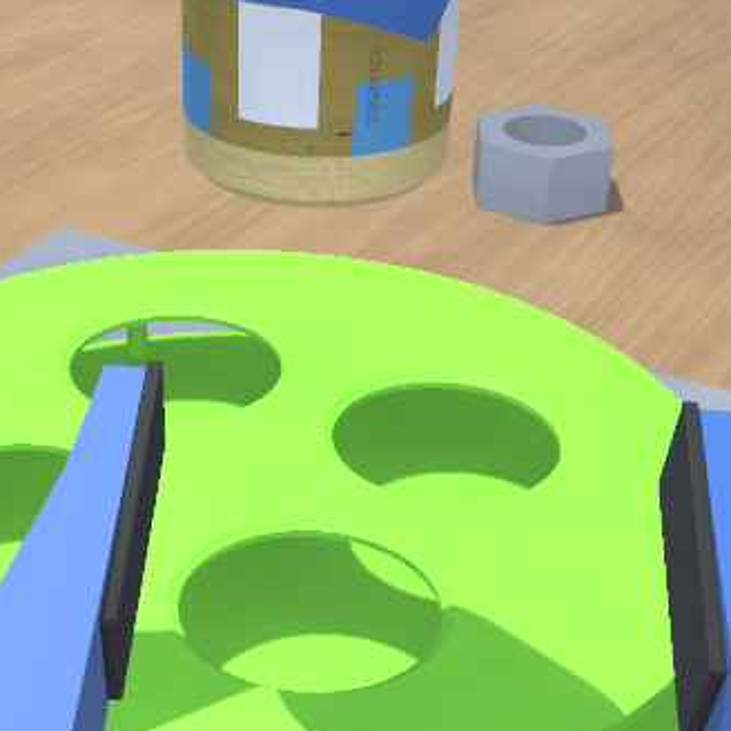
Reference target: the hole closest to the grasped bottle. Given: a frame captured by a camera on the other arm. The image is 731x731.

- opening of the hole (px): [310, 599]
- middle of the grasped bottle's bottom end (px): [314, 159]
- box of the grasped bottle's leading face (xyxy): [198, 116, 432, 208]
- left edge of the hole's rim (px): [178, 594]
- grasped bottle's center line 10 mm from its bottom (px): [317, 94]
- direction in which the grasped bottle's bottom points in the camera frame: [-0.01, 0.83, 0.56]
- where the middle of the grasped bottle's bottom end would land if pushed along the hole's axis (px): [299, 591]
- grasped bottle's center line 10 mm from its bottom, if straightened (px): [317, 94]

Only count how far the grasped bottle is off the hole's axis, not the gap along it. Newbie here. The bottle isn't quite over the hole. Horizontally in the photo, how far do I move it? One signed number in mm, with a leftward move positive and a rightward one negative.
-2.0 mm

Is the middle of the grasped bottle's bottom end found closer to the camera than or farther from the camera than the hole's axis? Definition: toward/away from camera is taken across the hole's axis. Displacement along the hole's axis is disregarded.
farther
